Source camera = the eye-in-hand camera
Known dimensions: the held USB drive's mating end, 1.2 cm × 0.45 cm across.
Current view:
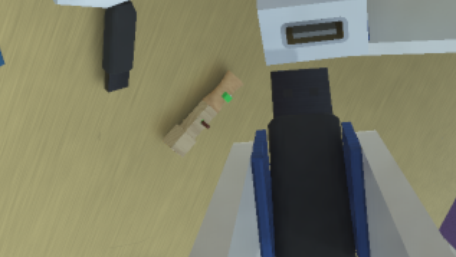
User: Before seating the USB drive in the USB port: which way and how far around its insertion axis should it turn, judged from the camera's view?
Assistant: counterclockwise 4°
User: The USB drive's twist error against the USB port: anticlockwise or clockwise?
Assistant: The twist error is clockwise.
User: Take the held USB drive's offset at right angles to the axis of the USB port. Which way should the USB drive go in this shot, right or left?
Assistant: It should go right.
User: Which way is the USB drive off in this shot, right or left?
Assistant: It's off to the left.
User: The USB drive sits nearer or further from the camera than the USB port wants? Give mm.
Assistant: Further, 2.3 mm.
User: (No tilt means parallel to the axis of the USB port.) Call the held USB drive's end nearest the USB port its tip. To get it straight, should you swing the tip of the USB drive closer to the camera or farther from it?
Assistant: farther
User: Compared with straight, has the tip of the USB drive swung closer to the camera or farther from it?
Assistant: closer
